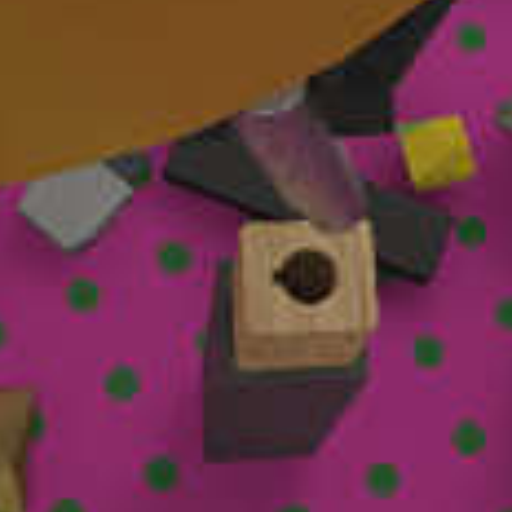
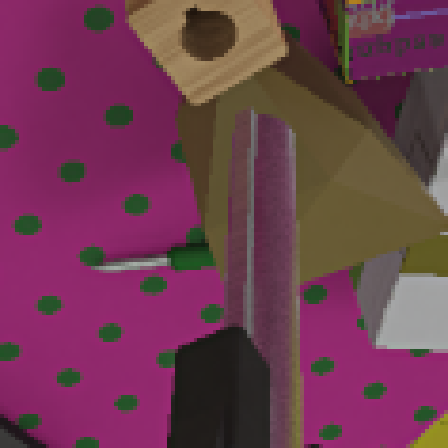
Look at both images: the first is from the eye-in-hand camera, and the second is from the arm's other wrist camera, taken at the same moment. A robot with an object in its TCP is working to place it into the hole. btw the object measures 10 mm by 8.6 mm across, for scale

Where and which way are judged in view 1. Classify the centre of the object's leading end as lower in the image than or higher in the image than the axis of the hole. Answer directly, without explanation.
higher

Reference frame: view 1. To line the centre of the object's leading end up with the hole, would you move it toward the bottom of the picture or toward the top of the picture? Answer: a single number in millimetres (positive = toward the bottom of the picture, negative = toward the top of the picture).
4

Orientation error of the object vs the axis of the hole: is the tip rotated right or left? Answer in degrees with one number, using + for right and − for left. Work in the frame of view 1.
11

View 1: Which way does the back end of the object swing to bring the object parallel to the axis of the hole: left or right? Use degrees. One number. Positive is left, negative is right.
-11

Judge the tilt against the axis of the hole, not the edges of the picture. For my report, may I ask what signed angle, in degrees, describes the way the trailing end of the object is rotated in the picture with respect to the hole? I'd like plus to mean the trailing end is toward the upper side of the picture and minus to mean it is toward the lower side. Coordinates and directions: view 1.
-6°

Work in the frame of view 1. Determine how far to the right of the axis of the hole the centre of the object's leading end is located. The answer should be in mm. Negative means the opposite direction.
1
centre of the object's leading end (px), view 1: (334, 205)
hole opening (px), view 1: (309, 276)
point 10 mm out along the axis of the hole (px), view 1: (315, 260)
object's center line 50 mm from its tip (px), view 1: (295, 127)
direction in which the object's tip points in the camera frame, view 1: [0.00, 0.18, 0.98]
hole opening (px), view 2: (208, 35)
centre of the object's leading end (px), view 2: (263, 141)
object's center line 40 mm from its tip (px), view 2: (261, 318)
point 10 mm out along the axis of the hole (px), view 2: (218, 72)
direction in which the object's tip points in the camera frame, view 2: [0.05, -0.50, 0.86]
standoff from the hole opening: 28 mm
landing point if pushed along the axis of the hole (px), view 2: (232, 29)
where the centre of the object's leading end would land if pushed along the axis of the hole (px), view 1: (315, 253)

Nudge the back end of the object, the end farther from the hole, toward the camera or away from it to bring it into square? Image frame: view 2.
Away from it

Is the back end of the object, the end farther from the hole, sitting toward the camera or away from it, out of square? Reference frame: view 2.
Toward the camera
